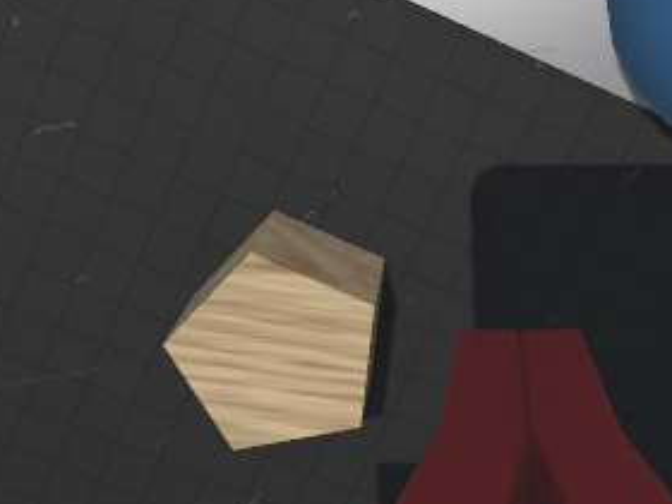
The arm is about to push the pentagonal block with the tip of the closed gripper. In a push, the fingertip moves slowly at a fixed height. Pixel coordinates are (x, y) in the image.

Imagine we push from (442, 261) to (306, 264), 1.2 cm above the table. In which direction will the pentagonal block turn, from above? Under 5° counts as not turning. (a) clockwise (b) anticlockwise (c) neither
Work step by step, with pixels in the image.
In the image, it goes mostly left.
The center of mass is at (287, 329). Projected to the push's height, it's at (289, 323).
The push's line passes above the center of mass.
Pushing left, above the center of mass, turns it counterclockwise.
Answer: b
